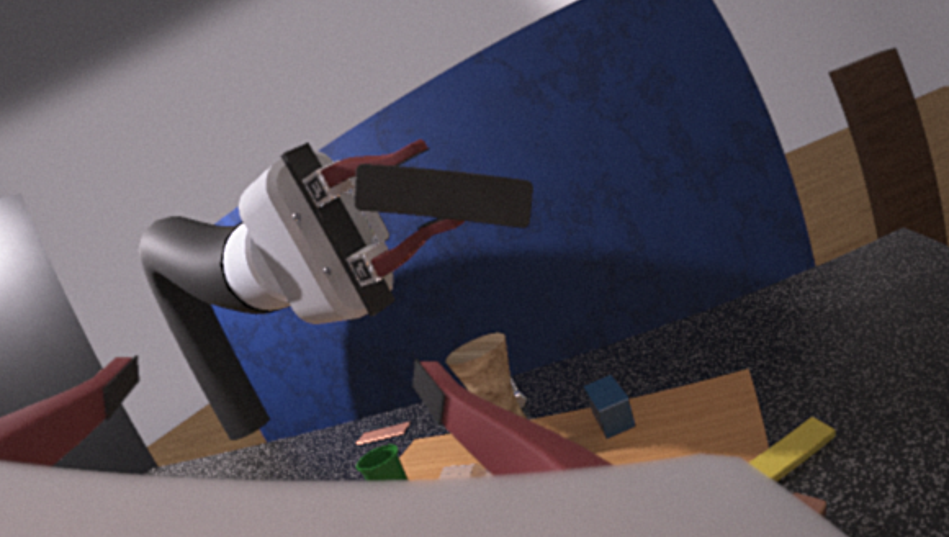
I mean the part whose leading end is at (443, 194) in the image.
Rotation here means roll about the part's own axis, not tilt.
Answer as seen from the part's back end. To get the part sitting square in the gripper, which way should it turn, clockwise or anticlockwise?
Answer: Clockwise

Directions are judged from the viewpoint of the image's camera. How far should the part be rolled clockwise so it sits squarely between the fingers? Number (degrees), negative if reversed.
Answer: -31.9

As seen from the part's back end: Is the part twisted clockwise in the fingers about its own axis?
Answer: No
